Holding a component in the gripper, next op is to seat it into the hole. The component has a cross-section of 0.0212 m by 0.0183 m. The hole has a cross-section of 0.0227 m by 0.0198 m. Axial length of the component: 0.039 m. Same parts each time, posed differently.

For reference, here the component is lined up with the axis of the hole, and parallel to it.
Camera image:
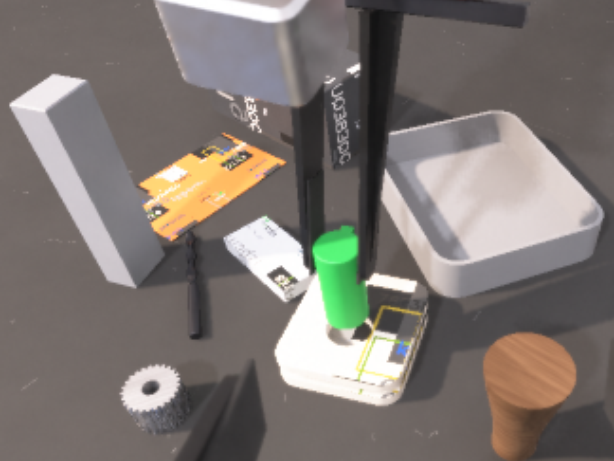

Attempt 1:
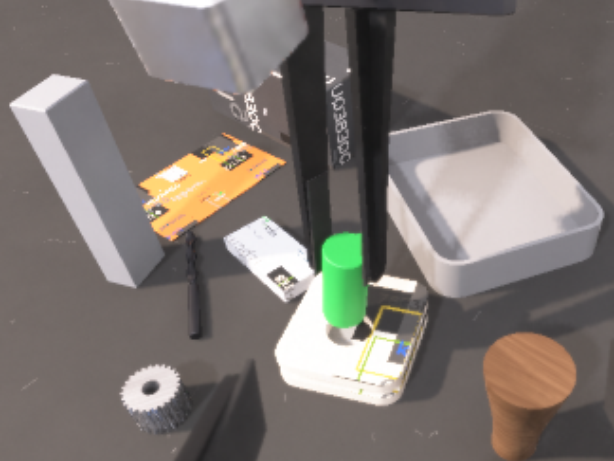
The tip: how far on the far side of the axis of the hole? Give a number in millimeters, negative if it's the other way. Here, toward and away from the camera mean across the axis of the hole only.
2.5
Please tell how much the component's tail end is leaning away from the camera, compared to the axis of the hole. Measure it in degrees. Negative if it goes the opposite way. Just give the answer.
-5
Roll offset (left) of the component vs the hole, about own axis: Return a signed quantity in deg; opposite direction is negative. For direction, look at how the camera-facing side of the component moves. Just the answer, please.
21
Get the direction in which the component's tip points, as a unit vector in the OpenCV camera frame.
[-0.15, 0.61, 0.78]
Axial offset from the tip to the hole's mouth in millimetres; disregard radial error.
8.5 mm

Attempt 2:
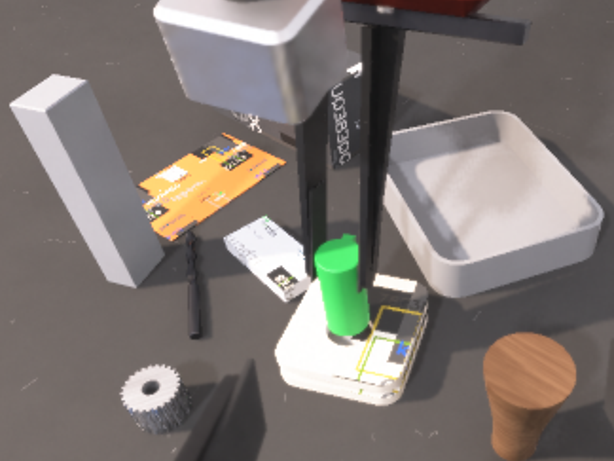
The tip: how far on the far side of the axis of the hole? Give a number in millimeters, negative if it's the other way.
0.0
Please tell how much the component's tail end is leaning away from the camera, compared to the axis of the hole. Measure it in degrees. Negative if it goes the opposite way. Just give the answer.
0
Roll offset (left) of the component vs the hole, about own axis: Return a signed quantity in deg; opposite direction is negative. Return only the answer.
0
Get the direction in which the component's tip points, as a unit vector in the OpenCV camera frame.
[-0.01, 0.67, 0.74]
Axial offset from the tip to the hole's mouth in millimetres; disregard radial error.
5.1 mm
